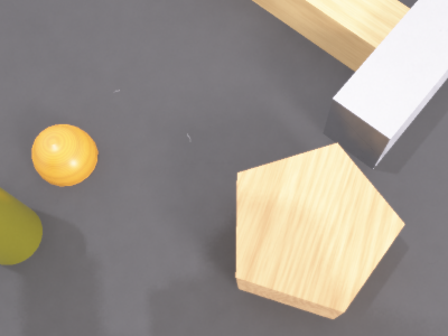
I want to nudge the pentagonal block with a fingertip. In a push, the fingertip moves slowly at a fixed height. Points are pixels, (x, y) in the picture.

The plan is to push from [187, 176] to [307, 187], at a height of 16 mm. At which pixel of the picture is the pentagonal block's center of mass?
[308, 233]

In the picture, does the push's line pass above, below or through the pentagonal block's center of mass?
Above it

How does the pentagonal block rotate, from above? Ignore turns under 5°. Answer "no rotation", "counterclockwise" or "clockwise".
clockwise
